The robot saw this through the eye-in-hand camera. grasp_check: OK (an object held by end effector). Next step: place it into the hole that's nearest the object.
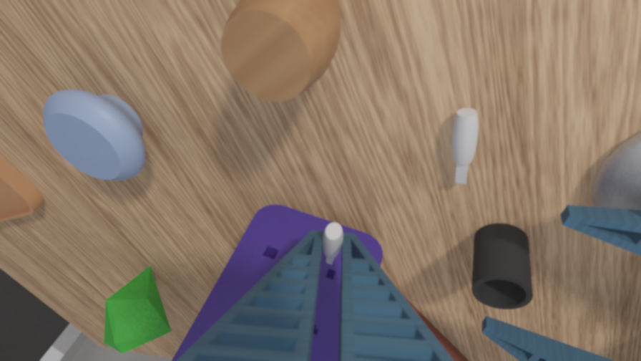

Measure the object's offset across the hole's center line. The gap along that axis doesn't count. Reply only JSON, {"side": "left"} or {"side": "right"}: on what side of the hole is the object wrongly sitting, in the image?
{"side": "left"}

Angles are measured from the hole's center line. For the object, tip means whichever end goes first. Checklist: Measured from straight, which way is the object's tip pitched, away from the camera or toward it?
The tip is pitched 16.3° away from the camera.

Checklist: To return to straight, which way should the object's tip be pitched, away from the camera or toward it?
The tip should be pitched 16.3° toward the camera.

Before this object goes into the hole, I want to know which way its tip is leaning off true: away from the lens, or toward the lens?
Away from the lens

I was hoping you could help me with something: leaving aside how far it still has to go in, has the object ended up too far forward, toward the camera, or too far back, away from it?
back

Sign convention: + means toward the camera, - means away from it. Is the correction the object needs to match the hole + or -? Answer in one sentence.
The correction is +.

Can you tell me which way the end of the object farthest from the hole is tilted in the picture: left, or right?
Left

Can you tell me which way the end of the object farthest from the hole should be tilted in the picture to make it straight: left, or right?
Right
